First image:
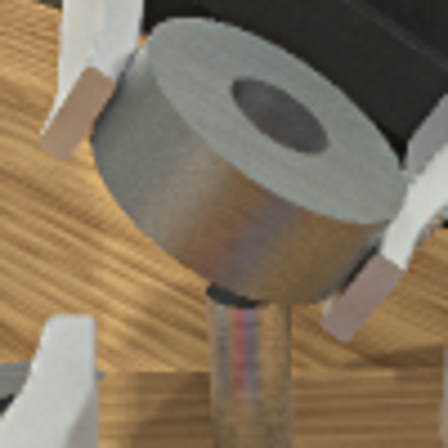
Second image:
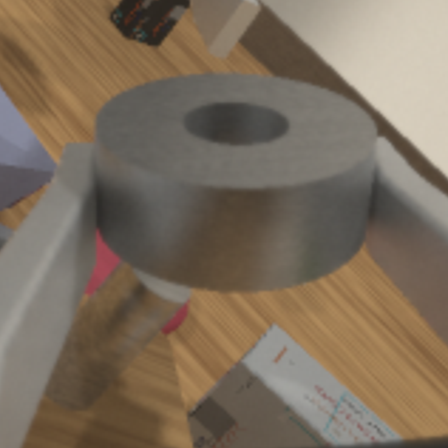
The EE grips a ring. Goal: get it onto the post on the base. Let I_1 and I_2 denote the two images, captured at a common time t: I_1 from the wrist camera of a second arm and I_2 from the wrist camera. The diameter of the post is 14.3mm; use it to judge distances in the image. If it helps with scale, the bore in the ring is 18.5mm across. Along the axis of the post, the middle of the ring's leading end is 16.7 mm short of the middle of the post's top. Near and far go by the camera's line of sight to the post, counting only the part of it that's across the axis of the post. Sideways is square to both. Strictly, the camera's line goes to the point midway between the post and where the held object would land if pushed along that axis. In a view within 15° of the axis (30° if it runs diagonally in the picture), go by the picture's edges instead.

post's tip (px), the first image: (247, 289)
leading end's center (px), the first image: (219, 200)
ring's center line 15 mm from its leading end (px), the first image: (267, 133)
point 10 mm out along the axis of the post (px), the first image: (245, 235)
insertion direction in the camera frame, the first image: [0.04, 0.93, 0.38]
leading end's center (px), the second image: (231, 218)
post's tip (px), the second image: (159, 273)
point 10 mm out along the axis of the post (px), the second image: (191, 236)
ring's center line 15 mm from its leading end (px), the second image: (235, 142)
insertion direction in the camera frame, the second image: [-0.59, 0.76, 0.29]
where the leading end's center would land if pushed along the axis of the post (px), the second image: (177, 280)
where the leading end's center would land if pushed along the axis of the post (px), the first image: (223, 290)

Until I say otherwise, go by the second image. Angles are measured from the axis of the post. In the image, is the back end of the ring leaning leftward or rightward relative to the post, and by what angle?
Leftward, 33°

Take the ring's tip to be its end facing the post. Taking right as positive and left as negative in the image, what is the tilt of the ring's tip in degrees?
33°

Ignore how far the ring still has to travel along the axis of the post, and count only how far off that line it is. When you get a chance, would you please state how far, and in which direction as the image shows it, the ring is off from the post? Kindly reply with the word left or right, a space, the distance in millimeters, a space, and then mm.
right 3 mm

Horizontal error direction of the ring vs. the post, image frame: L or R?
R

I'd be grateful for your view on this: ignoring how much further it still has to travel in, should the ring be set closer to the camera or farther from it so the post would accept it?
closer

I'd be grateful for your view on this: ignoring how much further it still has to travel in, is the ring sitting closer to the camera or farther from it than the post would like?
farther
